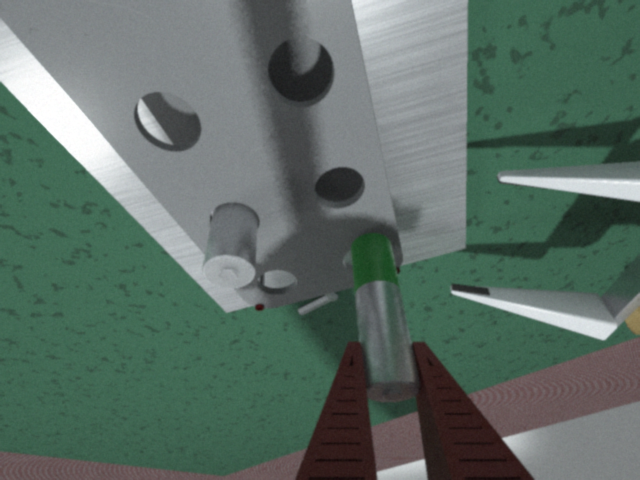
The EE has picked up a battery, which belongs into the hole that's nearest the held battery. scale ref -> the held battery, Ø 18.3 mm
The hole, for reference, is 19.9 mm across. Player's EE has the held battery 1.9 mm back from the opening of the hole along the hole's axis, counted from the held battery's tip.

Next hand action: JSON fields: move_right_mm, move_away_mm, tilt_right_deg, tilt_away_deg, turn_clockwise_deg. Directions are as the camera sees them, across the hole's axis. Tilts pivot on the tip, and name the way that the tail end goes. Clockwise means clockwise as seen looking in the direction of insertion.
{"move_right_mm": -4.8, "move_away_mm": 9.5, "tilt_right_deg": 5, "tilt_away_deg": 1, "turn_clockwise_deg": 0}
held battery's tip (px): (370, 246)
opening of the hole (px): (363, 259)
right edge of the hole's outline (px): (383, 253)
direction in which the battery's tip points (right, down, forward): [0.00, -0.71, 0.70]
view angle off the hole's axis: 50°
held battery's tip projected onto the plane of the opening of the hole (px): (369, 243)
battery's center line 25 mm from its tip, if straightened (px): (383, 290)
